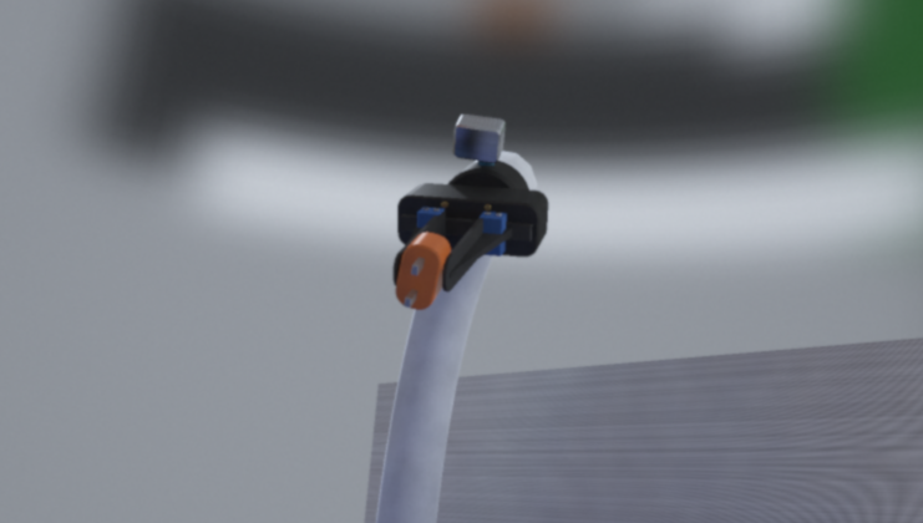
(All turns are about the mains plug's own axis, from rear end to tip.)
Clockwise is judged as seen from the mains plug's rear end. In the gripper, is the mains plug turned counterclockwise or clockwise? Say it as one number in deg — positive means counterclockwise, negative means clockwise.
12.3

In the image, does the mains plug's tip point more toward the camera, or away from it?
Toward

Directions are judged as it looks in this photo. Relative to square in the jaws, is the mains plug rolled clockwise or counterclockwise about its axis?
Clockwise

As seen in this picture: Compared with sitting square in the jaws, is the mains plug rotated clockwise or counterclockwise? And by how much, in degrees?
Clockwise, 12.3 degrees

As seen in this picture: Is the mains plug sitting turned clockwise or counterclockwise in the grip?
Clockwise
